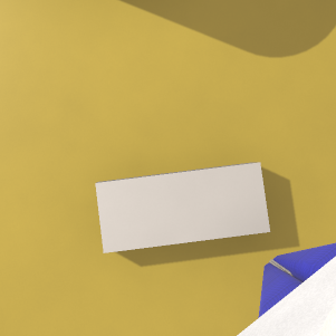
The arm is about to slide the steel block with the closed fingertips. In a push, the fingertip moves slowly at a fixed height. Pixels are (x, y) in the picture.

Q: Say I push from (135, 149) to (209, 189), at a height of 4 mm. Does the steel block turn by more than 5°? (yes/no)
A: yes
